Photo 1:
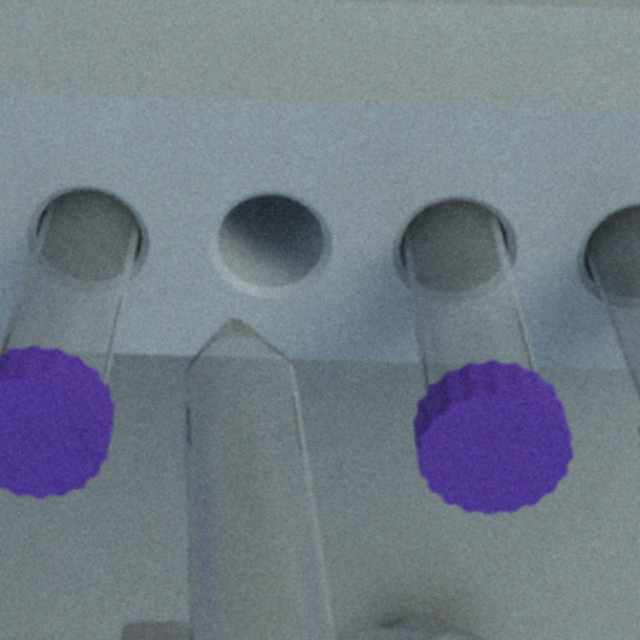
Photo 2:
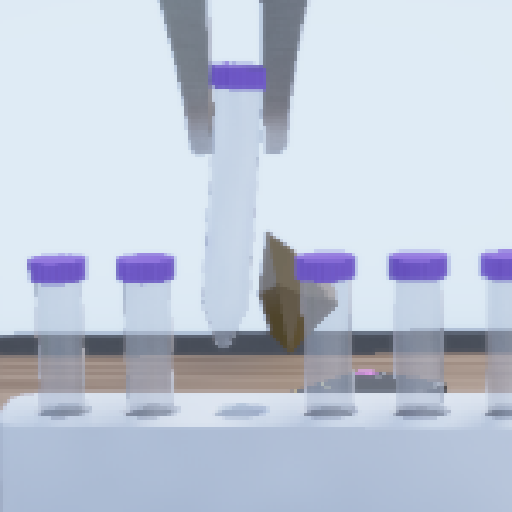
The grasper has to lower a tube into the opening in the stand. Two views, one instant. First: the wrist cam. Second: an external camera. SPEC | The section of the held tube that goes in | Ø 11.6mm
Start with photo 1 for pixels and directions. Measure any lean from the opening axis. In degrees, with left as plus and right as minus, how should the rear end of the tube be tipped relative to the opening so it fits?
+5.3°
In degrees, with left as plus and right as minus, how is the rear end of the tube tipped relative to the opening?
-5.3°
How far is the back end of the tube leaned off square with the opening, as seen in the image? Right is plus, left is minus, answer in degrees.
5.3°
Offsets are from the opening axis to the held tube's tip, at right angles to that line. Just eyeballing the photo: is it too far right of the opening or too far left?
It's too far left.
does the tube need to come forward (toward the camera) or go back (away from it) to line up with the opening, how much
forward, 1.3 mm
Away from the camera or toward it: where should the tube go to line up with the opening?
Toward it
